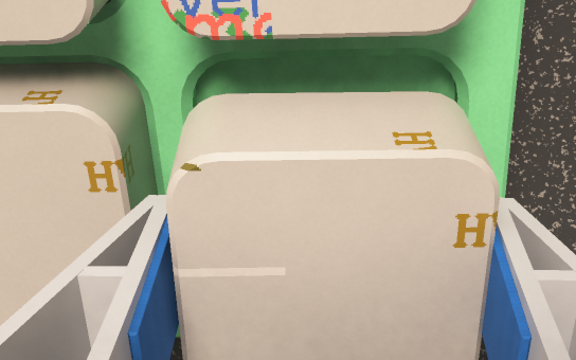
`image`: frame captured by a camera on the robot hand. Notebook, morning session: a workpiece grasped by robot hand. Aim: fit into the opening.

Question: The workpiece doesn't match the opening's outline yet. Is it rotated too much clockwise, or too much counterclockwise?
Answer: It's rotated too much clockwise.

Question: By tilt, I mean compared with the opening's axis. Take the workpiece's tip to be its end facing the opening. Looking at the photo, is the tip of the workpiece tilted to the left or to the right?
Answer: To the left.

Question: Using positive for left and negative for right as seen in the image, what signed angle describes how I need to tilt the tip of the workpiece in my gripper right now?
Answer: -3°
